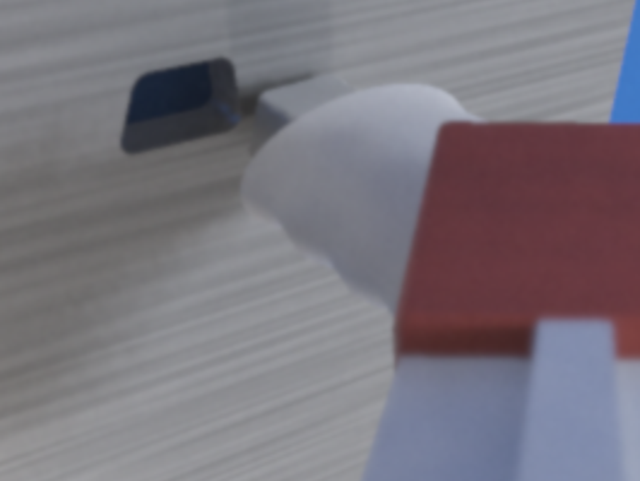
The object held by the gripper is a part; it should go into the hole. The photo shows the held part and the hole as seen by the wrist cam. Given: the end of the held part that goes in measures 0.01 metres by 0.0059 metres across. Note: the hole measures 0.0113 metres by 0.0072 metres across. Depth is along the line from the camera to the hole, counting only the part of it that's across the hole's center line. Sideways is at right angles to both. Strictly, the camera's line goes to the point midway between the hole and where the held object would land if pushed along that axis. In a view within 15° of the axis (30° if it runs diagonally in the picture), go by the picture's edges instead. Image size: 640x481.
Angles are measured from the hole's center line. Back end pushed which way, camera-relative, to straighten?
Away from the camera.

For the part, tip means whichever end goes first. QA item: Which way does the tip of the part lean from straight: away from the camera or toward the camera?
The tip leans 2° away from the camera.

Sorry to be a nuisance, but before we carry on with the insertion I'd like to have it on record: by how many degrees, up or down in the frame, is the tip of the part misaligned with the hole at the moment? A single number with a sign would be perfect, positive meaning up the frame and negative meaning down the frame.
-2°

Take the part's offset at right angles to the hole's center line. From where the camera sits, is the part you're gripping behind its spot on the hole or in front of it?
Behind

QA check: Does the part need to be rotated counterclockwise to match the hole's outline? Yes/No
No
